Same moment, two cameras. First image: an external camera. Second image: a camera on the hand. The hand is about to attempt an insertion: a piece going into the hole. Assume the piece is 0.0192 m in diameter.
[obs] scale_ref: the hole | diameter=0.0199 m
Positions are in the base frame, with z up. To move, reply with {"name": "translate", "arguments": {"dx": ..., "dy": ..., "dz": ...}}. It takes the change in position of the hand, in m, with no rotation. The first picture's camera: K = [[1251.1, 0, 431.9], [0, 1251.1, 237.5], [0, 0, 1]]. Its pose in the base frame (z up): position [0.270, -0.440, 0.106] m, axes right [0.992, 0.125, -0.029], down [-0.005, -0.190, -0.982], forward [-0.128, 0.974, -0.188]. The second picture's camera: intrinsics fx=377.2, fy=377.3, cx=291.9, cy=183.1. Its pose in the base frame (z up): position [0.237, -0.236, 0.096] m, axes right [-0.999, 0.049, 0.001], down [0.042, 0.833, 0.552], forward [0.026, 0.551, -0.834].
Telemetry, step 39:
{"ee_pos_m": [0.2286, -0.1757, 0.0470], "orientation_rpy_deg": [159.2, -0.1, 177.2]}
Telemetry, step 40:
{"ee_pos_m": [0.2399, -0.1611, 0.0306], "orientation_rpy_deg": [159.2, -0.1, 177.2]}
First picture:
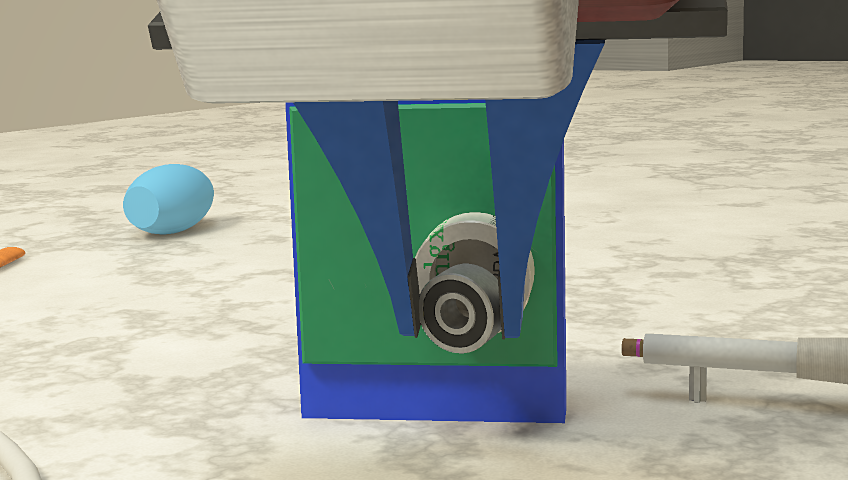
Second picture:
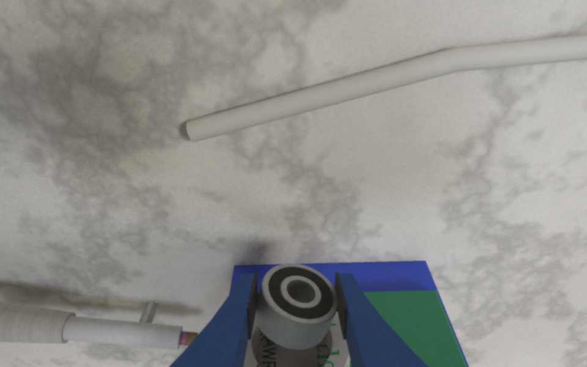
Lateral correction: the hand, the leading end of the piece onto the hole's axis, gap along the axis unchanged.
{"name": "translate", "arguments": {"dx": -0.0001, "dy": 0.0000, "dz": 0.0048}}
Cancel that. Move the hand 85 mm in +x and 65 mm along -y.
{"name": "translate", "arguments": {"dx": 0.0850, "dy": -0.0650, "dz": 0.0000}}
